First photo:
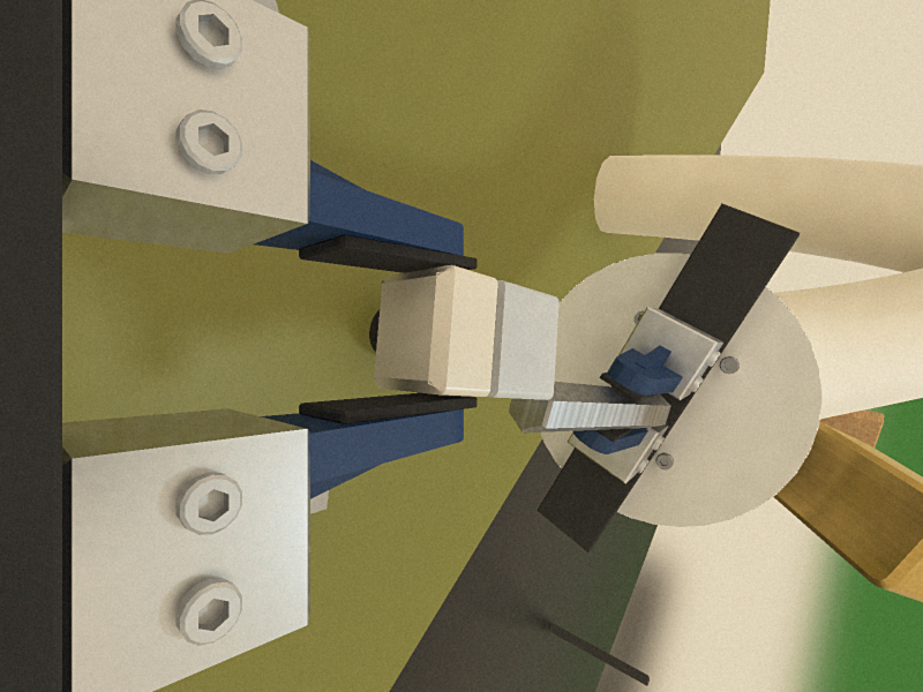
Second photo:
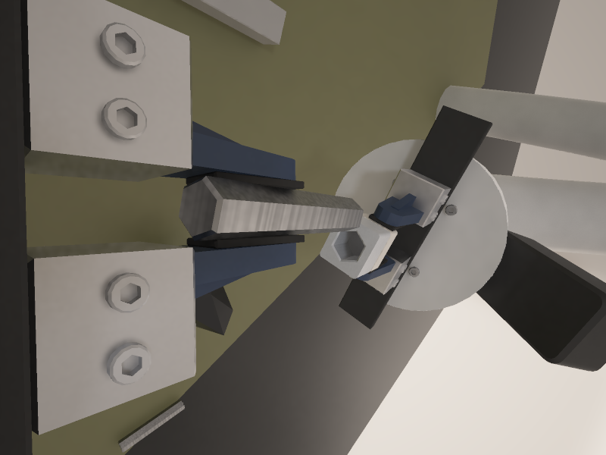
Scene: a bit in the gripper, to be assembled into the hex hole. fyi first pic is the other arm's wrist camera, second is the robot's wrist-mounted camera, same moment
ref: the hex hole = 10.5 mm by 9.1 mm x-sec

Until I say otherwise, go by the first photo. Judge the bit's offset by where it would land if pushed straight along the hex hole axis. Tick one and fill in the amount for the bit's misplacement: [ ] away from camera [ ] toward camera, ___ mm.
Away from camera, 1.9 mm
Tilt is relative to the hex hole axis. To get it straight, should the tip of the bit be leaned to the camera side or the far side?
Lean it 2° to the far side.
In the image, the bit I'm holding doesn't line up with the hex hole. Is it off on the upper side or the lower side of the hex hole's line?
lower
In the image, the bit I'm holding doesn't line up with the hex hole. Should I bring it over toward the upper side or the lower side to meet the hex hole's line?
upper
